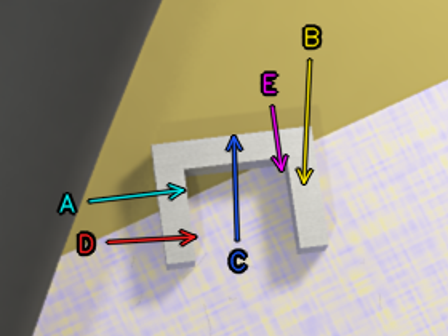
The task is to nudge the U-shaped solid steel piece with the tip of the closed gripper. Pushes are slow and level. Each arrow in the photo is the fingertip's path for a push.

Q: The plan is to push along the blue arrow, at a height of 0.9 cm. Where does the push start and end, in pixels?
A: From (237, 239) to (233, 136)

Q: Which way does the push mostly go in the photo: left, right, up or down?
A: up

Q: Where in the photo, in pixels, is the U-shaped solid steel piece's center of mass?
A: (236, 184)

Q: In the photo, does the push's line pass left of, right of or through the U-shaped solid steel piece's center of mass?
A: Through it

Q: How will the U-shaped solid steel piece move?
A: It slides along with almost no turn.
